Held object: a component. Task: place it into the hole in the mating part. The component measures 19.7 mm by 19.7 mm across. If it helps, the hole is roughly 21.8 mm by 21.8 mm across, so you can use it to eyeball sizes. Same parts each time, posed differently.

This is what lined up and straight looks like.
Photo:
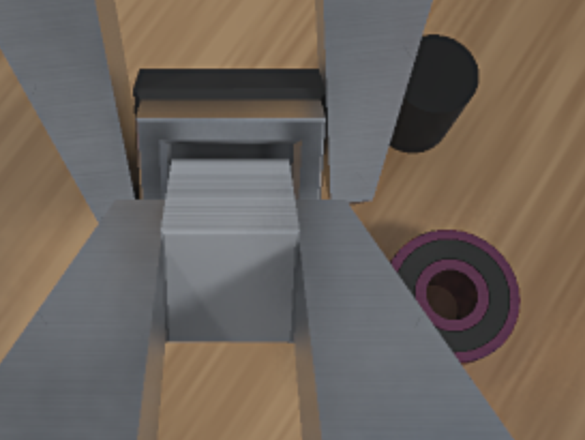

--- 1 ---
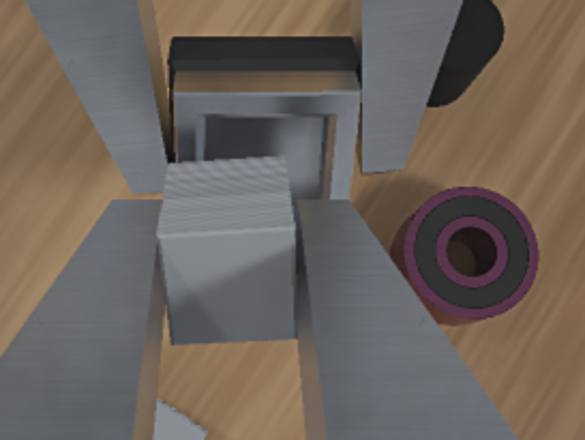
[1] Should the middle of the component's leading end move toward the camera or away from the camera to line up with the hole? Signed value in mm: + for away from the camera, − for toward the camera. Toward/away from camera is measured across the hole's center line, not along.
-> -2.6
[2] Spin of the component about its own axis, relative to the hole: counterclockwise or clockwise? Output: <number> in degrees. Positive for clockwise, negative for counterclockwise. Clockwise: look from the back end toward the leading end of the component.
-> -4
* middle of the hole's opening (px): [264, 176]
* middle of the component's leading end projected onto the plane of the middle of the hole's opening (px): [230, 190]
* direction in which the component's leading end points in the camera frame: [0.02, -0.52, 0.85]
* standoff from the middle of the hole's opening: 7.0 mm

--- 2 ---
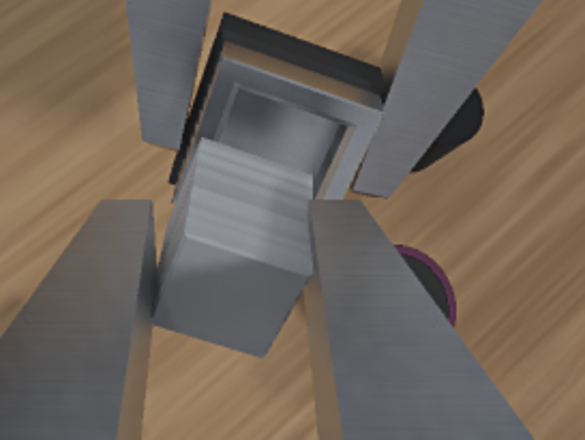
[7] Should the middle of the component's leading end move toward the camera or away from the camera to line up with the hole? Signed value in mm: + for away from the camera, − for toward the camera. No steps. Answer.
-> 0.6
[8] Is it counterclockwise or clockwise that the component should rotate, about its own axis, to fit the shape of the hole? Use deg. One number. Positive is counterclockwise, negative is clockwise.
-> 1
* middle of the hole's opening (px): [273, 160]
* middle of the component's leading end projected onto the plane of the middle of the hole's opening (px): [241, 156]
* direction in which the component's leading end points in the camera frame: [0.09, -0.66, 0.75]
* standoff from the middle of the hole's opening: 17.9 mm
